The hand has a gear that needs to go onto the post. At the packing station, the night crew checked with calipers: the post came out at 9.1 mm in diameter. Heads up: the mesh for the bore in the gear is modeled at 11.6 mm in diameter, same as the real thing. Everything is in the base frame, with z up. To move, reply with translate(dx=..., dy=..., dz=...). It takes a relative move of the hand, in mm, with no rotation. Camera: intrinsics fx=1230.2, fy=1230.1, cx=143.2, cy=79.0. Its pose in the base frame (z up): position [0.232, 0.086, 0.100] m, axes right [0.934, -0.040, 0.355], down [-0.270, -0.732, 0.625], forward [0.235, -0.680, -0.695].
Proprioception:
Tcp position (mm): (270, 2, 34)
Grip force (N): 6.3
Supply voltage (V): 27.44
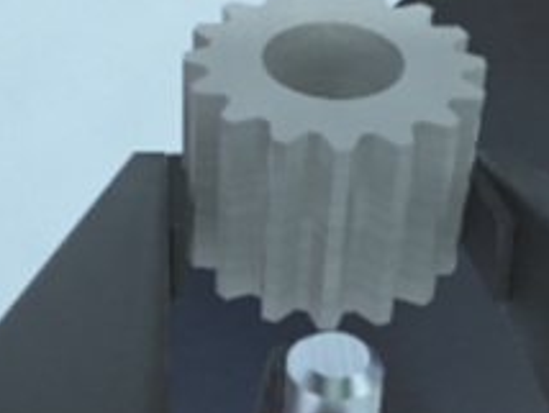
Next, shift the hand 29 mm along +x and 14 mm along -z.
translate(dx=29, dy=0, dz=-14)
